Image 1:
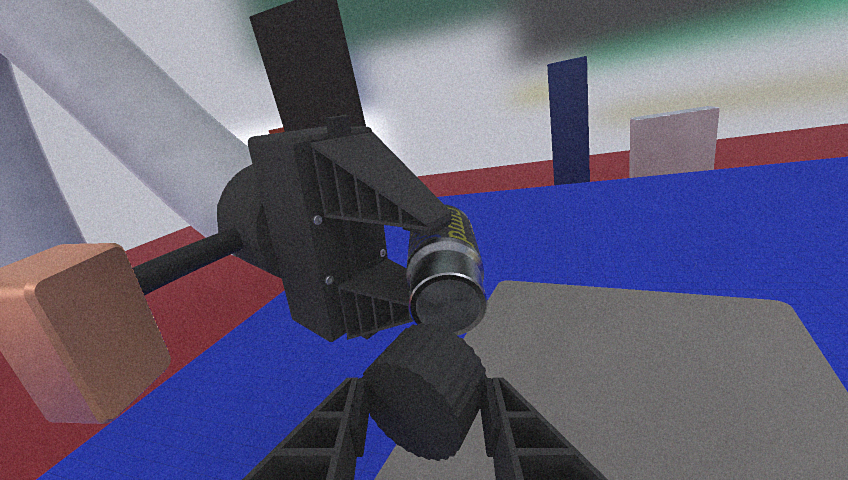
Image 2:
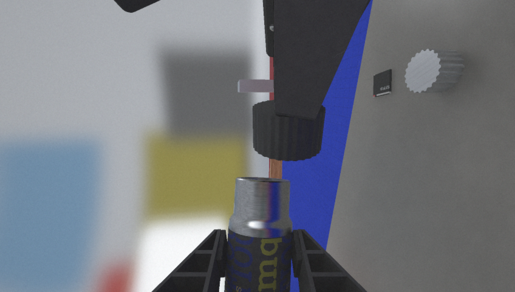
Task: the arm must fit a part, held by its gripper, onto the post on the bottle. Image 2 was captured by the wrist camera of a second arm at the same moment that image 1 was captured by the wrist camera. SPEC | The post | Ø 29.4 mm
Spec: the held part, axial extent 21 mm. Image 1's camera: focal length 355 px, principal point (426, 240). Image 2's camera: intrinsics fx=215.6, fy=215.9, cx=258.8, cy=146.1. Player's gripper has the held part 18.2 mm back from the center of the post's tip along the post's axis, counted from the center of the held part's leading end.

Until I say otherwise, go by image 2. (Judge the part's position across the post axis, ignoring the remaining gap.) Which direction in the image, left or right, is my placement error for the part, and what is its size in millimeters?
Right, 11.6 mm
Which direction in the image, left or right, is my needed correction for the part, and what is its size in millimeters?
Left, 11.6 mm
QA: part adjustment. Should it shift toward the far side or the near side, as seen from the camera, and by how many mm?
Far side, 3.6 mm
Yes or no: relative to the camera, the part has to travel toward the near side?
No
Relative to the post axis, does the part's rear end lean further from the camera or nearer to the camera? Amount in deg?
29° nearer
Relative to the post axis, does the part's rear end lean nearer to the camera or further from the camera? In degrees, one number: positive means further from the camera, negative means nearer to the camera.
-29
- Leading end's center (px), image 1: (439, 367)
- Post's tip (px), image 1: (448, 307)
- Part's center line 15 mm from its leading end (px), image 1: (416, 399)
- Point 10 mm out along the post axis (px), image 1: (449, 324)
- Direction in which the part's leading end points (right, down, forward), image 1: [0.49, -0.36, 0.79]
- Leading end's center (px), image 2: (286, 145)
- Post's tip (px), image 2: (262, 178)
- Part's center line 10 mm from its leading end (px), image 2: (287, 127)
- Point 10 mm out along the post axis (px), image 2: (263, 160)
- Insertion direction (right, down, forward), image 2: [-0.05, 0.99, -0.09]
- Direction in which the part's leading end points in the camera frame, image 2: [0.01, 0.91, 0.41]
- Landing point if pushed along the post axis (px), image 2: (284, 180)
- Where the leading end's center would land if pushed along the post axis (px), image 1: (437, 331)
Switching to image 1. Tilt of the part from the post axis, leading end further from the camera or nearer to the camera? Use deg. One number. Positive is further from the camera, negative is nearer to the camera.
4
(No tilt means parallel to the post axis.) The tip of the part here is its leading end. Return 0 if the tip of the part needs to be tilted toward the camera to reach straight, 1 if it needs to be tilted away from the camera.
0
